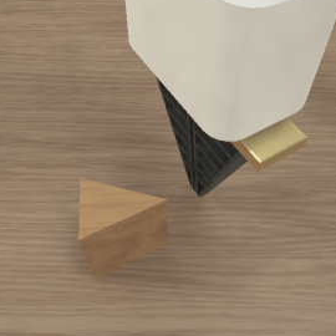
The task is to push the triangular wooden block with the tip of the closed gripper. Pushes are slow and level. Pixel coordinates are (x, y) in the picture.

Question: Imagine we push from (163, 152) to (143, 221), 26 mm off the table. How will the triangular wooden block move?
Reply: It slides, and turns clockwise by about 35° (seen from above).

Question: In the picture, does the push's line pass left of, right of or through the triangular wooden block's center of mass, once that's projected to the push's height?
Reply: Right of it

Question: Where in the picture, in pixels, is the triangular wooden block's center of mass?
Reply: (114, 228)
